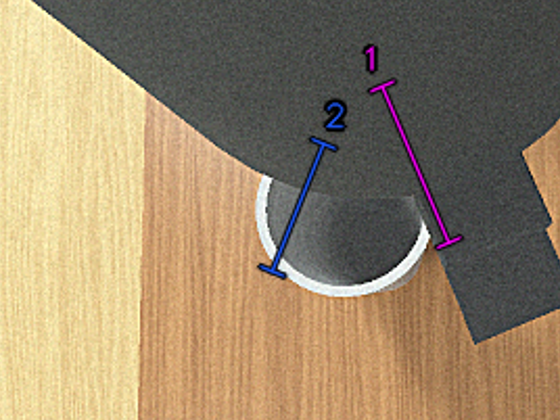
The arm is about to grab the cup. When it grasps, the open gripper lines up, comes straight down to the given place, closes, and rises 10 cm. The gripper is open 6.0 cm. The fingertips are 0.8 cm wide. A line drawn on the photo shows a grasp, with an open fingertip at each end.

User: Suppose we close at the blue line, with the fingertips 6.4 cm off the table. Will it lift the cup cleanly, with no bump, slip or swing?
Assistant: No.
